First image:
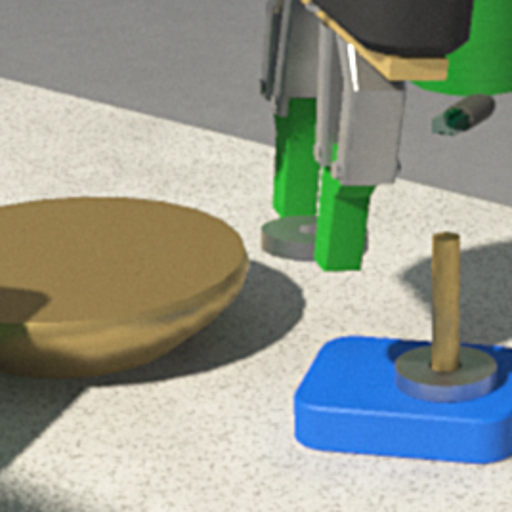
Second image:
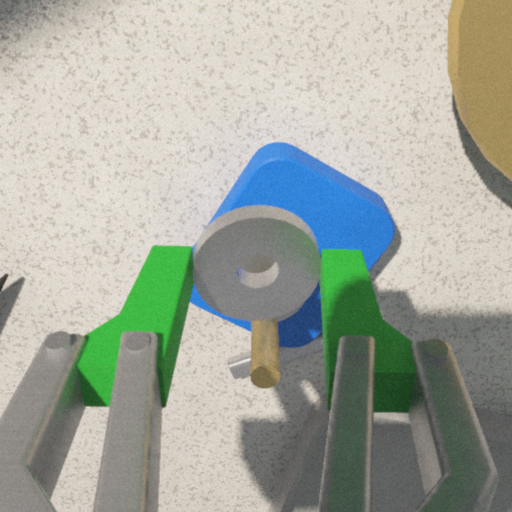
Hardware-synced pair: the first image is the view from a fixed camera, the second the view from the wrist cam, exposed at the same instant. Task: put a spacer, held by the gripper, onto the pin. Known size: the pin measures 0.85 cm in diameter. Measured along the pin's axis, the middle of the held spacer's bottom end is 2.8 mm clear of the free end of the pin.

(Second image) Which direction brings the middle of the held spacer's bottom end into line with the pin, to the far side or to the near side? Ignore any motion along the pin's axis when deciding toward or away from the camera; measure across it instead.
Far side
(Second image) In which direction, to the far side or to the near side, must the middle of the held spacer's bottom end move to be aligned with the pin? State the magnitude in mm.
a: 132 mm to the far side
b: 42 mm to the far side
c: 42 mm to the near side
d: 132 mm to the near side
b
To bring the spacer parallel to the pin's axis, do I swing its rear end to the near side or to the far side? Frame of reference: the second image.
Near side
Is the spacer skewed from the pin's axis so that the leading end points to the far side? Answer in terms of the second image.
No
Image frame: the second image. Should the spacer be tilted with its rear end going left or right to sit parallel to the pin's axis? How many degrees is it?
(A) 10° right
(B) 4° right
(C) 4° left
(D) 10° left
C
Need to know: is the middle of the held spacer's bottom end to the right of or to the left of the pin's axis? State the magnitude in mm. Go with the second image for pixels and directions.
Left, 2 mm
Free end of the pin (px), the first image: (446, 236)
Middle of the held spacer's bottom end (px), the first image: (314, 248)
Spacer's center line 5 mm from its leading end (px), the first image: (315, 231)
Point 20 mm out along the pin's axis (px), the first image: (446, 172)
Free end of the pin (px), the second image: (265, 377)
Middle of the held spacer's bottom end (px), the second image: (256, 257)
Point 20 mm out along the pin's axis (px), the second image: (265, 436)
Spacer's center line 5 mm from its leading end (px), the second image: (257, 269)
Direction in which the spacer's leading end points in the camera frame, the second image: [-0.11, -0.45, 0.89]
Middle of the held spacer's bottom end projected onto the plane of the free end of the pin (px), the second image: (256, 251)
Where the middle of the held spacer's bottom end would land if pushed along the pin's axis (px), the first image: (314, 257)
